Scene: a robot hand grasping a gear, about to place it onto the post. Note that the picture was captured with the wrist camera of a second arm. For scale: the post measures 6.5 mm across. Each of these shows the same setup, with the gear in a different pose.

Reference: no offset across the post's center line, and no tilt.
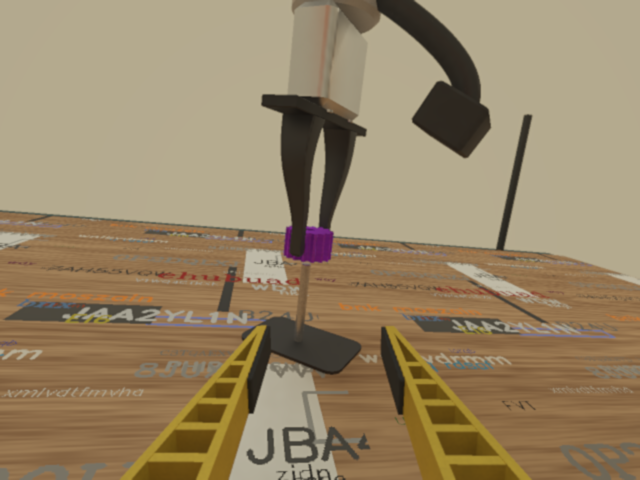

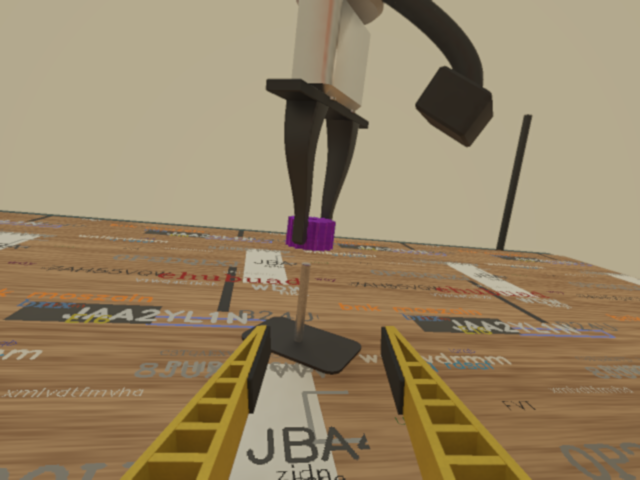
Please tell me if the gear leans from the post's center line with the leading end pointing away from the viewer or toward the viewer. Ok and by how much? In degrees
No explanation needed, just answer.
1 deg toward

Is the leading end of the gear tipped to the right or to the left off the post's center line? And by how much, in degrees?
0 deg
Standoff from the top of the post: 12 mm

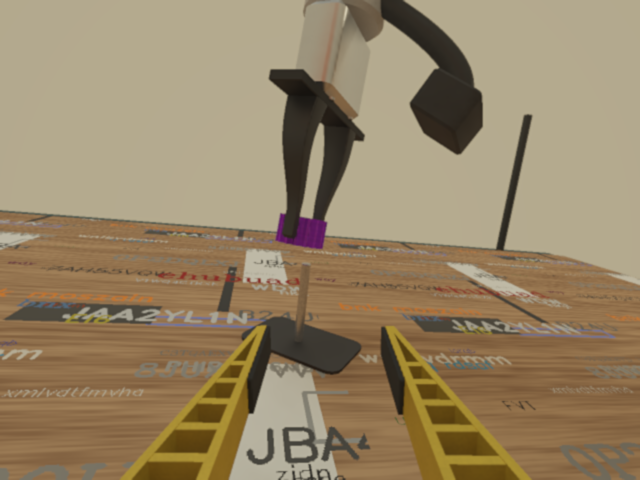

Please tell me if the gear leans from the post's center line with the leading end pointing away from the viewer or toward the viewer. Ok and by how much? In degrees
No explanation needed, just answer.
8 deg toward

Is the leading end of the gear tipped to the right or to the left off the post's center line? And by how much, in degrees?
5 deg left
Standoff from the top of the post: 13 mm

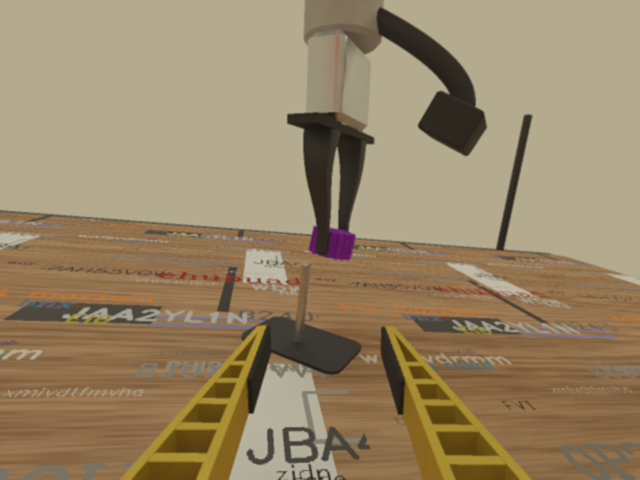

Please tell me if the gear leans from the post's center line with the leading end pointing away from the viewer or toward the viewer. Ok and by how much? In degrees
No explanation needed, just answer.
3 deg toward

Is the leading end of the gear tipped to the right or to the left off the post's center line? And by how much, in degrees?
6 deg left
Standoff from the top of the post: 2 mm

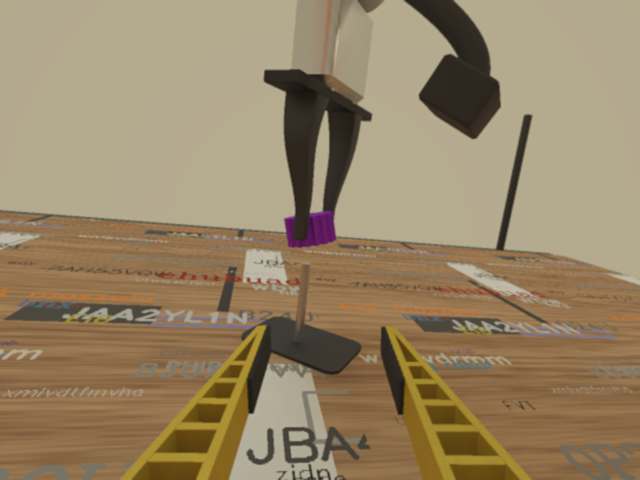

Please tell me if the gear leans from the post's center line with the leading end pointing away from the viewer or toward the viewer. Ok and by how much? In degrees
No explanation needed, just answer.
2 deg toward

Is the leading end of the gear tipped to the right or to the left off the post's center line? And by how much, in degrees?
14 deg right
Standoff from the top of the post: 16 mm

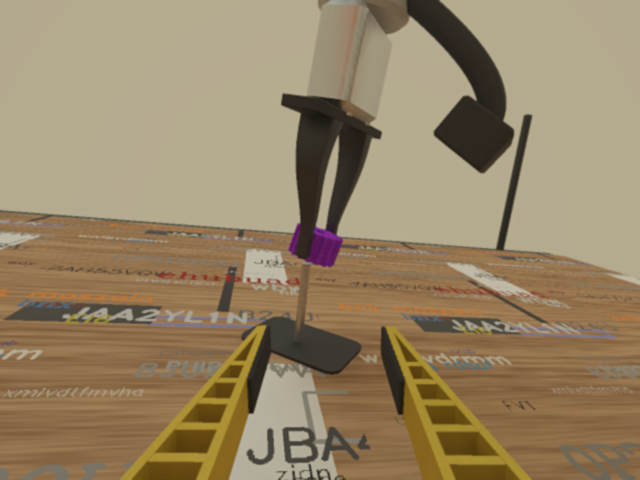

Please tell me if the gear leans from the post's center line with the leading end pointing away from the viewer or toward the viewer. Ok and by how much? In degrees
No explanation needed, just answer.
0 deg

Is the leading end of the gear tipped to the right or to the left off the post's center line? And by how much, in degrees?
14 deg left
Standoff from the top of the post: 5 mm

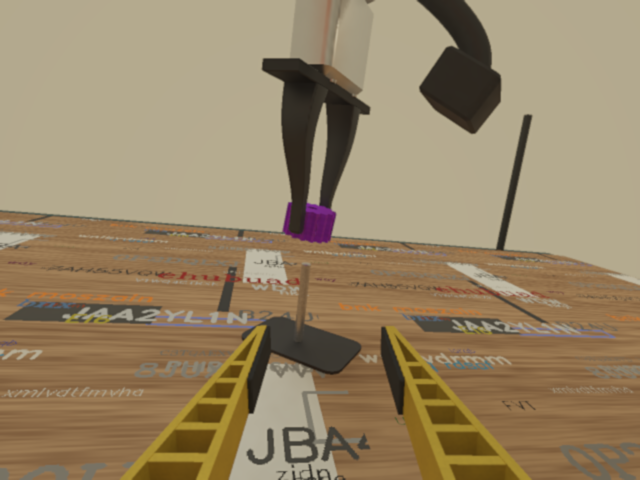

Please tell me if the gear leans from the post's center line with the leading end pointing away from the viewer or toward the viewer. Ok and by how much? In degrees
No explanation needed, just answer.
5 deg away

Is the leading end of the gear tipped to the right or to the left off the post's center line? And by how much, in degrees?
6 deg left
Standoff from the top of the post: 20 mm
